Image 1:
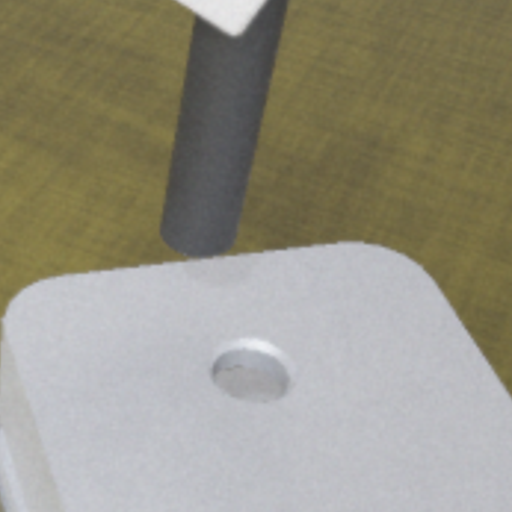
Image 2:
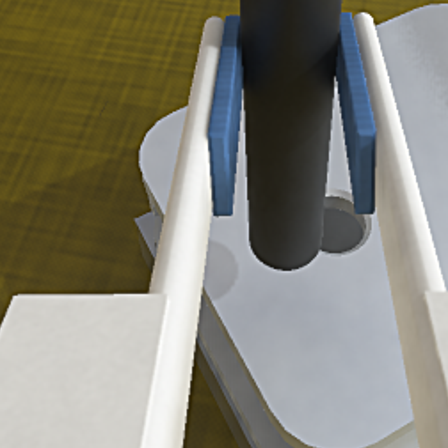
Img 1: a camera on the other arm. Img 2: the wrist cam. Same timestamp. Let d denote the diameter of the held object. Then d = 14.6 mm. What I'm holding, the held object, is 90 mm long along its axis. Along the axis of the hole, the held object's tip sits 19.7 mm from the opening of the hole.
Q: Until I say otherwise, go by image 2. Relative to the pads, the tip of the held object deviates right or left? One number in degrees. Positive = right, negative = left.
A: -2
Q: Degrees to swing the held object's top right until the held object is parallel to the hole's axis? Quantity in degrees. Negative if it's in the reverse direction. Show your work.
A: Tip at (285, 240)
50 mm back along its center line: (288, 80)
If it were straight, that would be at (288, 79)
The difference has a component of 0.3 px right
At about 6.33 px/mm, that's 0.3 / 6.33 = 0.0 mm
Its top leans asin(0.0 / 50) = 0° that way
Answer: 0
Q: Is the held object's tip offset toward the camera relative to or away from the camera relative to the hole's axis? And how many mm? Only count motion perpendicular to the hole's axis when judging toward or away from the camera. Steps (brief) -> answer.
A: Image 2: tip at (285, 240), hole at (333, 221)
Image 1: tip at (196, 237), hole at (251, 370)
Let g be the gap along the axis, d the offset away from image 2's camera, and s the offset to the right in image 2
s ≈ -10.0 mm
In image 2 it looks -4.9 mm out along the axis: 0.52 g + 0.85 d + 0.04 s = -4.9
In image 1 it looks 22.1 mm out along the axis: 0.73 g - 0.05 d - 0.68 s = 22.1
Solving: g = 19.8 mm, d = -17.4 mm
Answer: Toward, 17.4 mm
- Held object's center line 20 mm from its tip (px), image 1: (213, 150)
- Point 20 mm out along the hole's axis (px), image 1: (272, 292)
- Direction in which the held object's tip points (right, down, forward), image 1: [-0.04, 0.65, 0.76]
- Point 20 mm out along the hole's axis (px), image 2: (338, 172)
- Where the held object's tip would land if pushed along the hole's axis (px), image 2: (284, 286)
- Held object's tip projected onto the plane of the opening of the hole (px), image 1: (181, 313)
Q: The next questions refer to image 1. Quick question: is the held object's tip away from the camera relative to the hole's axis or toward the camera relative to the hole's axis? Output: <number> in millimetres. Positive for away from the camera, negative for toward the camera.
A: 12.0
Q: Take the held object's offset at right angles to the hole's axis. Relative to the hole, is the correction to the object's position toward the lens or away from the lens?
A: Toward the lens
